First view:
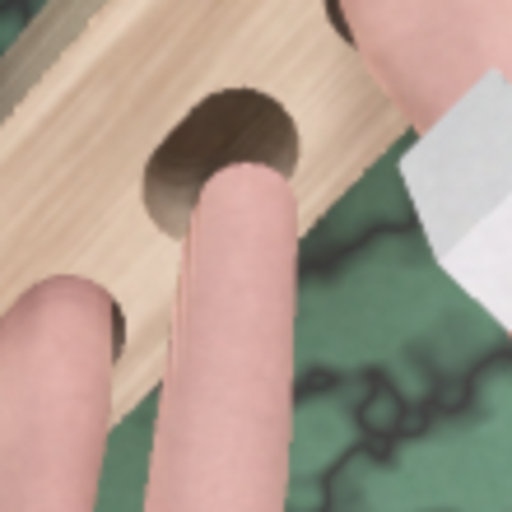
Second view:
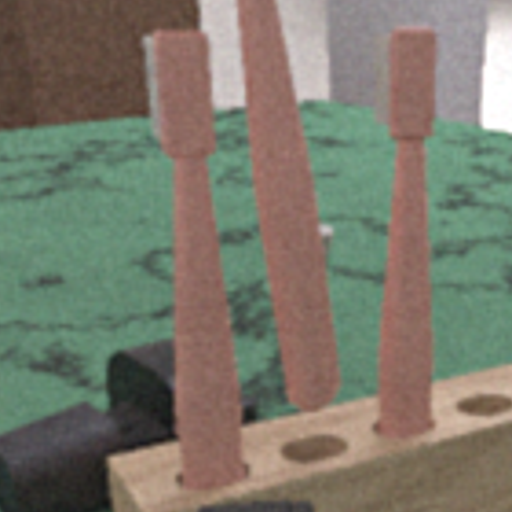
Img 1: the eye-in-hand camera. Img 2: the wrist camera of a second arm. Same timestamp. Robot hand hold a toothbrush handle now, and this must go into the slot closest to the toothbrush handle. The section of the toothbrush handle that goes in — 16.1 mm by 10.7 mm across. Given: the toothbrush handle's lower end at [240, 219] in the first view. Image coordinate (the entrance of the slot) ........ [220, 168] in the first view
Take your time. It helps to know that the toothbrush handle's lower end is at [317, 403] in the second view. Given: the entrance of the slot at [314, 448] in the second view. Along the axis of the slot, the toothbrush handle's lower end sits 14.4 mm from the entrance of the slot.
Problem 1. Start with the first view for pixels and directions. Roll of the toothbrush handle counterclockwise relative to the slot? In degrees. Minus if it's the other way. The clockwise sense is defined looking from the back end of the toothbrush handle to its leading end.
25.5
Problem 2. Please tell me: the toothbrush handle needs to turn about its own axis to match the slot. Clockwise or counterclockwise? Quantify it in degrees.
25.5° clockwise
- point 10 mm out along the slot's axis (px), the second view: [313, 415]
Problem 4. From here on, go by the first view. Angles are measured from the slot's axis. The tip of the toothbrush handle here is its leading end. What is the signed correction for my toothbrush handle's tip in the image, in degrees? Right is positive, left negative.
-5.7°
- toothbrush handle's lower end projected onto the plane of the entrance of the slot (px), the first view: [233, 179]
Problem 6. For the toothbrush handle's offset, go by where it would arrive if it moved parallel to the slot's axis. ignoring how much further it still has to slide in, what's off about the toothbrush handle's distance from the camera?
it's too far
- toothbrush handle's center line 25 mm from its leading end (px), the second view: [304, 317]
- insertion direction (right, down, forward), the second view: [-0.03, 0.90, 0.43]
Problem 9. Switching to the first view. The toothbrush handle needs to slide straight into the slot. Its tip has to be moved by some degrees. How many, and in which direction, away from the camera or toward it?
4.5 degrees, away from the camera.
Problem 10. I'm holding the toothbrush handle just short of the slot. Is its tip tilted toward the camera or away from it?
Toward the camera.
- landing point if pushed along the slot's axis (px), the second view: [318, 451]
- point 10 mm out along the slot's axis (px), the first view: [223, 196]
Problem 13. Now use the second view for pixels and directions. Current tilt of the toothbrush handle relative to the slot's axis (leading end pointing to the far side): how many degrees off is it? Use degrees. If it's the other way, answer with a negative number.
3.3
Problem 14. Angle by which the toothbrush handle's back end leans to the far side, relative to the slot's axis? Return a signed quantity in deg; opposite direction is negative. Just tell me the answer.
-3.3
